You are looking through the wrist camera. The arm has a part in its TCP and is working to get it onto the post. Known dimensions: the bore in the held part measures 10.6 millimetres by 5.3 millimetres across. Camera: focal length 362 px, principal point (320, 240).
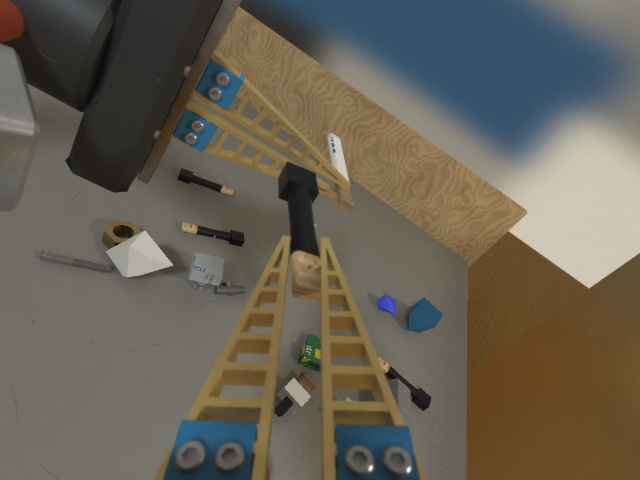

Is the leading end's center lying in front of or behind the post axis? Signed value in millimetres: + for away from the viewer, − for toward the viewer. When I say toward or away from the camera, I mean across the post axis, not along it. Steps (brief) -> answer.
Leading end at (296, 175), post at (346, 206)
Gap along the axis ≈ 1.6 mm
Pushed straight on, it lands at (296, 174)
Its miss has a component of 36.9 px toward the viewer
Scale that way ≈ 1.59 px/mm
Offset = 36.9 / 1.59 = 23.2 mm
Answer: -23.2

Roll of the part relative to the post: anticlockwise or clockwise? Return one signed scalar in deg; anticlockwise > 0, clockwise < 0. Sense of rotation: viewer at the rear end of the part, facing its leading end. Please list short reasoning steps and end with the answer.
Across its leading end, its midline runs from (282, 169) to (311, 181)
Matched to the post, that would run from (283, 168) to (310, 183)
So it's rolled about 7° anticlockwise
Answer: 7

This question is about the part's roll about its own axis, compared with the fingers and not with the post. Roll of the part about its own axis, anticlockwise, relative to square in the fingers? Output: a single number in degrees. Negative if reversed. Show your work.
Across its leading end, its midline runs from (282, 169) to (311, 181)
Square in the fingers, that would run from (280, 175) to (312, 175)
So it's rolled about 26° clockwise
Answer: -26

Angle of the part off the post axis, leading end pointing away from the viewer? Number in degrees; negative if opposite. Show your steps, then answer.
Leading end at (296, 175)
50 mm back along its center line: (303, 239)
If it were straight, that would be at (296, 232)
The difference has a component of 8.8 px away from the viewer
At about 1.91 px/mm, that's 8.8 / 1.91 = 4.6 mm
Its rear end leans asin(4.6 / 50) = 5° that way, so its leading end points toward the viewer
Answer: -5

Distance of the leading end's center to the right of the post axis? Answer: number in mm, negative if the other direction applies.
-25.2

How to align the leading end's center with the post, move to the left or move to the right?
Right

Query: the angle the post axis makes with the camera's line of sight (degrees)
33

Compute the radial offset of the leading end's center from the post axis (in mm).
34.3
